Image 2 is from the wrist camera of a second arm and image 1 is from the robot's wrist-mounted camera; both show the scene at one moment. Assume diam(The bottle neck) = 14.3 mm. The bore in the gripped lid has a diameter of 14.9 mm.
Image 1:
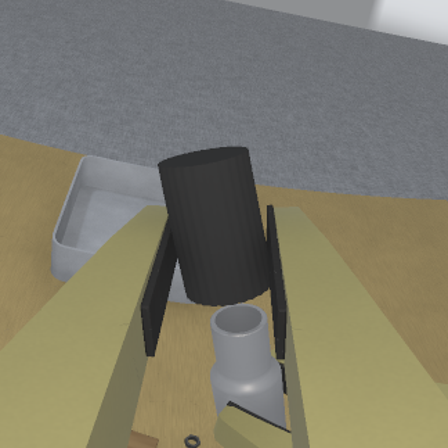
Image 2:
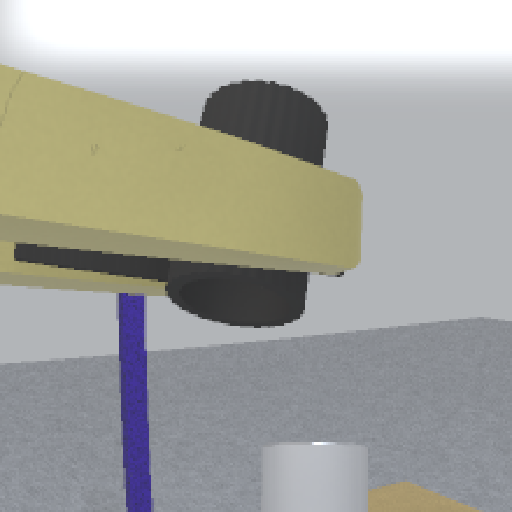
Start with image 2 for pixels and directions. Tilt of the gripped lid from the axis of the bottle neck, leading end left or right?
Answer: left
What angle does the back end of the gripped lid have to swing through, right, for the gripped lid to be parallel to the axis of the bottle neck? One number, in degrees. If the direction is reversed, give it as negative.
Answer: -6.3
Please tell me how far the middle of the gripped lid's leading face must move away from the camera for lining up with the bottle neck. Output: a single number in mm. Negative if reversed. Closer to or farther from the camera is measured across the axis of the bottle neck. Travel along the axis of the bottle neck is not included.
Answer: +5
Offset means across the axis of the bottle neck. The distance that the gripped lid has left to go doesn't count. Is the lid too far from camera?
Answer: No
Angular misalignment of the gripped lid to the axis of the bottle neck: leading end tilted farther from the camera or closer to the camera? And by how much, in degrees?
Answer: 8.8° closer
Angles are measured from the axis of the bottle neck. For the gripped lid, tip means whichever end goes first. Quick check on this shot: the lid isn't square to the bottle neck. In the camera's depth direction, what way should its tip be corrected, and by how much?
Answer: Away from the camera, 8.8°
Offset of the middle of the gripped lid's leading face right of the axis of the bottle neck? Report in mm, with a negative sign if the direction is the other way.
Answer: -11
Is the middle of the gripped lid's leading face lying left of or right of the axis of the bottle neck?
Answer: left
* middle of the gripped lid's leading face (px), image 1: [229, 286]
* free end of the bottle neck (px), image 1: [238, 318]
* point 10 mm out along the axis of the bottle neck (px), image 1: [234, 287]
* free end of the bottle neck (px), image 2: [314, 445]
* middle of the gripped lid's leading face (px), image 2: [234, 301]
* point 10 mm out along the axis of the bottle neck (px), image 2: [315, 373]
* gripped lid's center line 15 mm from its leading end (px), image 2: [250, 204]
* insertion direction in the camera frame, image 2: [0.00, 0.95, -0.31]
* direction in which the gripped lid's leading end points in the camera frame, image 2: [-0.10, 0.88, -0.46]
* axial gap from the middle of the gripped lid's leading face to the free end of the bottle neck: 19 mm
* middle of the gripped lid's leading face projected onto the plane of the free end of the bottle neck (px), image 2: [230, 441]
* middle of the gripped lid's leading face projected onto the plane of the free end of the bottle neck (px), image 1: [237, 349]
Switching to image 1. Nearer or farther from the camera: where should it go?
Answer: farther
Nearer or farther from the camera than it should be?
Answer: nearer
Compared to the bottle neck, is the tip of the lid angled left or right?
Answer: Right.
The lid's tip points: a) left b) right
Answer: b
